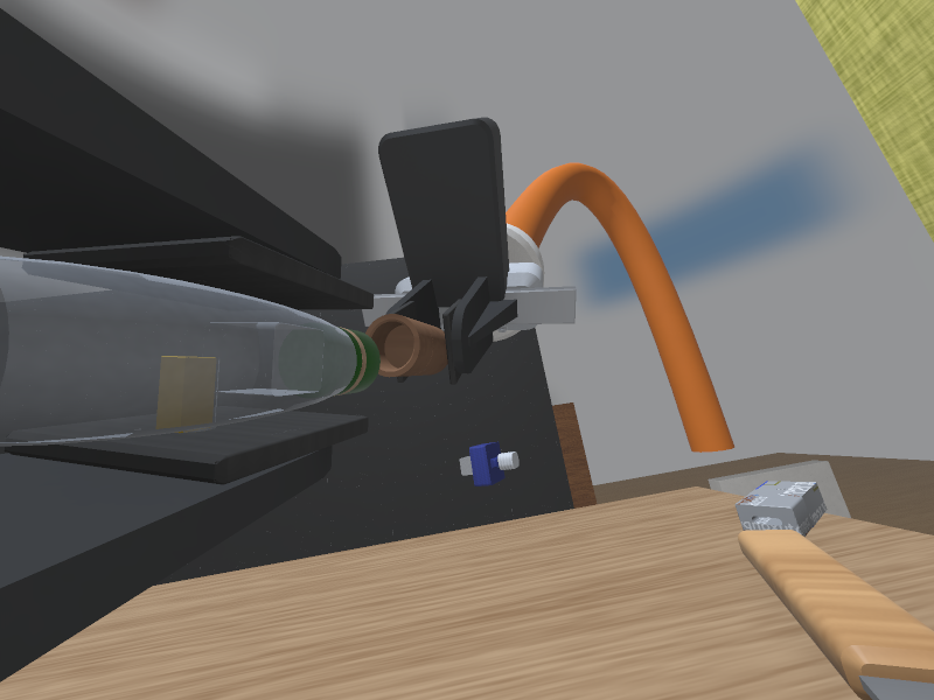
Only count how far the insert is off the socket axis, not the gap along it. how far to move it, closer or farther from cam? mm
farther, 6.4 mm

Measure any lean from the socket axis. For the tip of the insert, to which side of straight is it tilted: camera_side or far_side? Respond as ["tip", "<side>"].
["tip", "far_side"]

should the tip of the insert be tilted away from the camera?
no

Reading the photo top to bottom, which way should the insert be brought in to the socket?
Toward the top

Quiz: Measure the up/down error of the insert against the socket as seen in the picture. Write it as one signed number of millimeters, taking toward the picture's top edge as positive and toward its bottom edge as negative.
-3.9 mm
